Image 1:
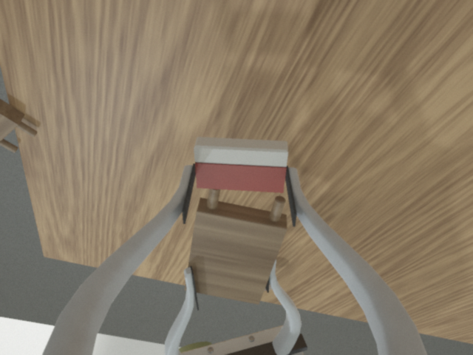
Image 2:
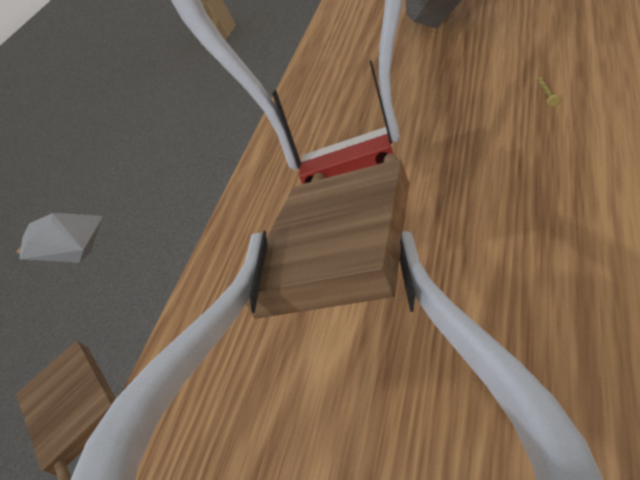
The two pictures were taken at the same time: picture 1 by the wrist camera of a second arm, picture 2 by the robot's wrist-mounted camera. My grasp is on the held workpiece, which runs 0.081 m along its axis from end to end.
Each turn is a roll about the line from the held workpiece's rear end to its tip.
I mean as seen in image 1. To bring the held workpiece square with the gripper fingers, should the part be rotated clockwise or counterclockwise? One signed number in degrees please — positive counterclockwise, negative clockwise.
21
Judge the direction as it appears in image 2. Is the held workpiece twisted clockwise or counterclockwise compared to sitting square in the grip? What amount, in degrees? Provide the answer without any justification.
counterclockwise, 21 degrees
